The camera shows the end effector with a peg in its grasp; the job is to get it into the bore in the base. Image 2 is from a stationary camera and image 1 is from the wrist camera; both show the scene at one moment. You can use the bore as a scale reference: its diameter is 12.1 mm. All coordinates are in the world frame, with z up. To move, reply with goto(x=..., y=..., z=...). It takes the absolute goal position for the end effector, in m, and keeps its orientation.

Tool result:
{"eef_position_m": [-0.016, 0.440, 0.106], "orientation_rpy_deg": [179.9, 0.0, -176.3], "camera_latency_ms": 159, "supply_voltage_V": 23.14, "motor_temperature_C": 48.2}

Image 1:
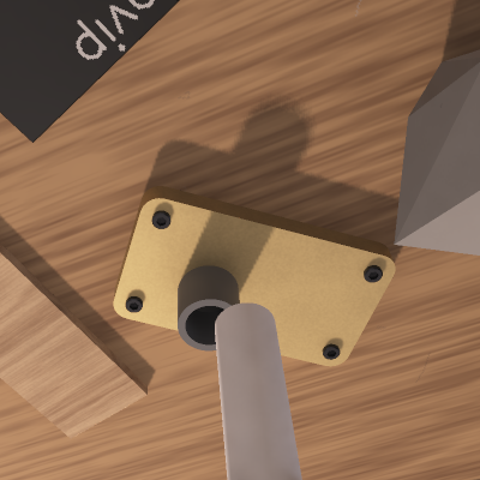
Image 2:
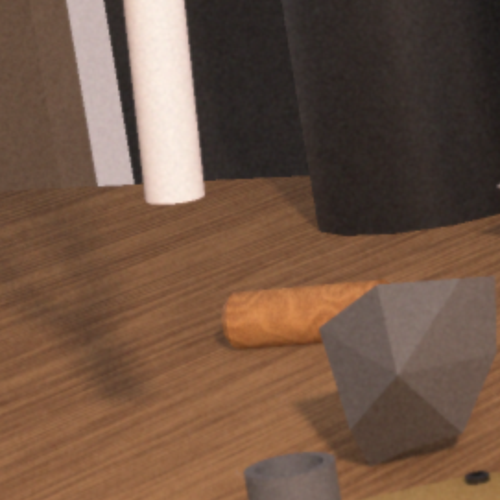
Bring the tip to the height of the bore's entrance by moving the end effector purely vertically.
goto(x=-0.016, y=0.440, z=0.061)
